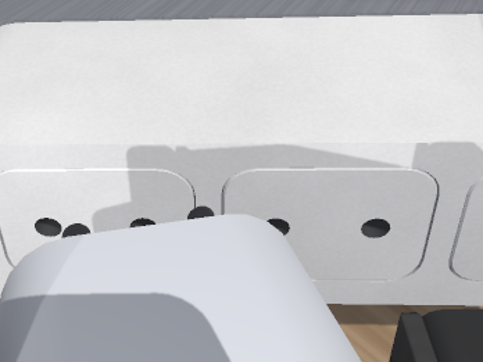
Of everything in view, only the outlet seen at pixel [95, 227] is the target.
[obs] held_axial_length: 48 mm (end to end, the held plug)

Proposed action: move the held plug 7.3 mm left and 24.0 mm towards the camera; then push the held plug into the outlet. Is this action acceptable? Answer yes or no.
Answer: No. That move goes the wrong way. Tilt the held plug's tail end 8.6° left and 20.7° away from the camera, pivoting on its tip. Move the held plug 7.3 mm left and 24.0 mm away from the camera. Then push it straight in.
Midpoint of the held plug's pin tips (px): (139, 225)
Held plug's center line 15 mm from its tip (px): (151, 285)
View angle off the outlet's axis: 50.0°
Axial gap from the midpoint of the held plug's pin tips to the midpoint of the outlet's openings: 18.7 mm
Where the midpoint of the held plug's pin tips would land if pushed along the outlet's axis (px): (148, 142)
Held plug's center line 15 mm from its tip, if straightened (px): (129, 315)
